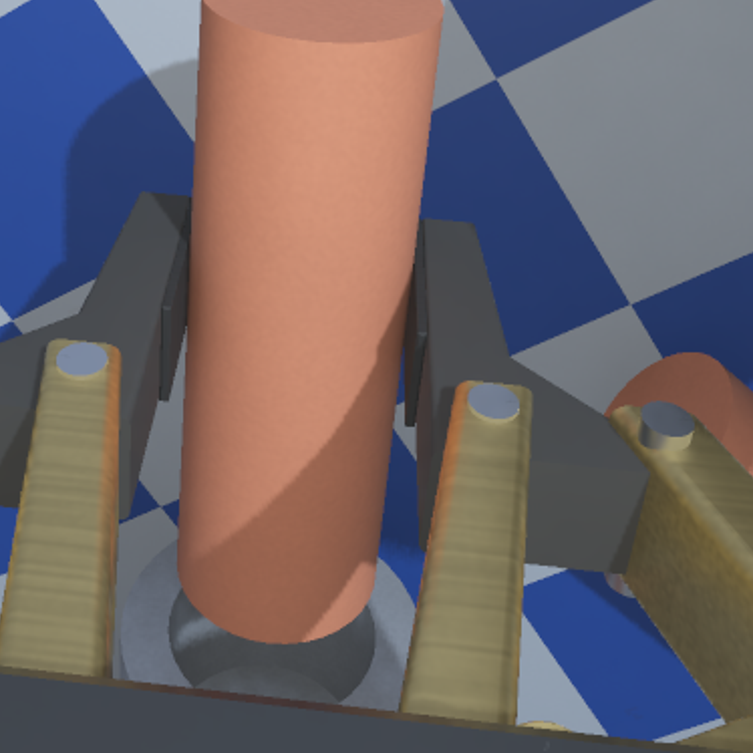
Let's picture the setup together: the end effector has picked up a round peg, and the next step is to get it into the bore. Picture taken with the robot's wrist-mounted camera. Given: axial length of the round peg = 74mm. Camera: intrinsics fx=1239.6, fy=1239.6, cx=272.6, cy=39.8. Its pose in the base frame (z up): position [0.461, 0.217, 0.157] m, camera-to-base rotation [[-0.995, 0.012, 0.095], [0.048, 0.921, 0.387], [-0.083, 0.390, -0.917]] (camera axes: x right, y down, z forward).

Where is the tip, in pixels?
(276,561)
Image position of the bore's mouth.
(272,627)
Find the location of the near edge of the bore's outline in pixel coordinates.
(264,720)
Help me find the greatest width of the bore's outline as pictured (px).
207
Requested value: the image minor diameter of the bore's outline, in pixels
171
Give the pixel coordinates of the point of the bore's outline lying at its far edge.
(278,548)
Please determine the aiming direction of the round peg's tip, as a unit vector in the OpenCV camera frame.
[-0.06, 0.93, 0.37]
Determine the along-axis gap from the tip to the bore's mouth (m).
0.023
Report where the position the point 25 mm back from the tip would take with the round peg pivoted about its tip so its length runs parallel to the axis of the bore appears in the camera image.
(289,398)
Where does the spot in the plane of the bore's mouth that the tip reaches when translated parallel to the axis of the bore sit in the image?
(265,696)
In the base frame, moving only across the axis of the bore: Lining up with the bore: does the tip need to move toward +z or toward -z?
-z
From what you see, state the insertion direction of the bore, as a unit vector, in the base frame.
[0.11, 0.99, 0.00]
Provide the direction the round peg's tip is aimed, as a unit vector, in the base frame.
[0.11, 0.99, 0.03]
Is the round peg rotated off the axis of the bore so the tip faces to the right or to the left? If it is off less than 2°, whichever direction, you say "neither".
neither
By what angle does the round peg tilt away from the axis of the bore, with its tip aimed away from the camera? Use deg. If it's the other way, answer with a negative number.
-1
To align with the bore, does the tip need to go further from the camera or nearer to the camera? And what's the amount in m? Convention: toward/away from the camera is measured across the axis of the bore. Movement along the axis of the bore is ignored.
0.011 m further
